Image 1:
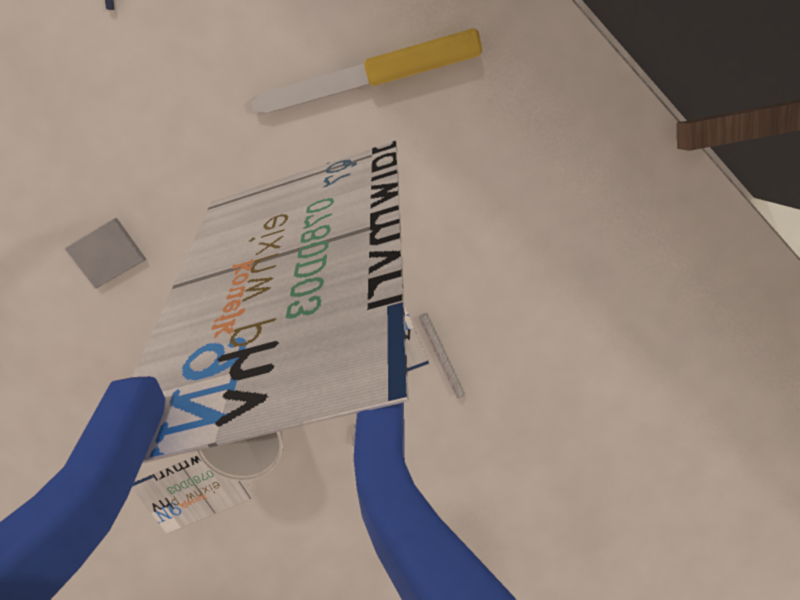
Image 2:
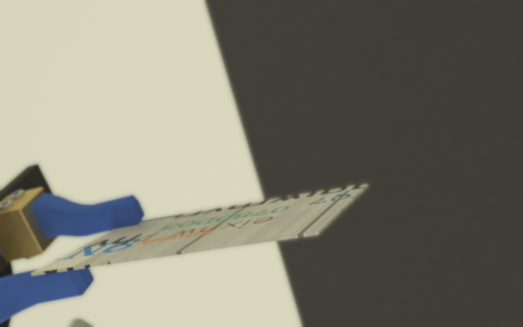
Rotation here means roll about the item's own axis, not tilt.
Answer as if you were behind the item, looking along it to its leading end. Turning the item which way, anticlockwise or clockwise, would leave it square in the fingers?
Clockwise
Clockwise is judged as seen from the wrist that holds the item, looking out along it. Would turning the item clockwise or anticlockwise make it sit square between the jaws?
Clockwise
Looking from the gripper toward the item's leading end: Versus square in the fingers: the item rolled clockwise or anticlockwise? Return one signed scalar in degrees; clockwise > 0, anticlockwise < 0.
-15
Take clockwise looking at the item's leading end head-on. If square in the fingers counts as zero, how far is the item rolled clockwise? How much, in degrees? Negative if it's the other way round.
15
